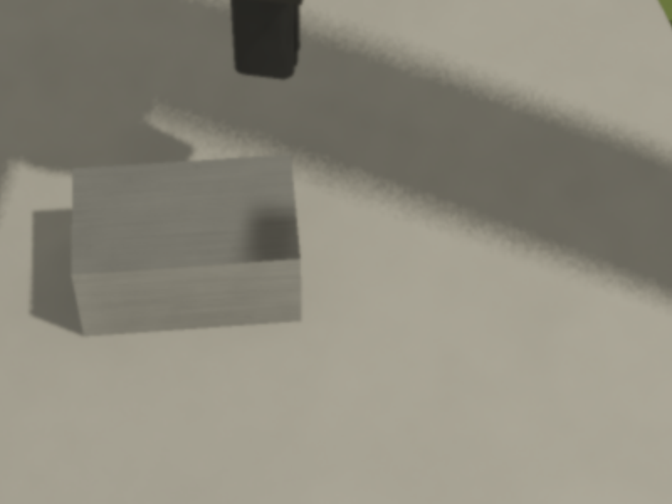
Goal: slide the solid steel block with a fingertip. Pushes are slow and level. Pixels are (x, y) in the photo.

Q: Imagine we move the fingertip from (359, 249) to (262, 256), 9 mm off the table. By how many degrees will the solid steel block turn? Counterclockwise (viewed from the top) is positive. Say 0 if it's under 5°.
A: 0

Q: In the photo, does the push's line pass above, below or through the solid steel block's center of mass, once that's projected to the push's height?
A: Through it

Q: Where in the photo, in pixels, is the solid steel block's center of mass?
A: (187, 245)

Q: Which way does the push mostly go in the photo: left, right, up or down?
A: left
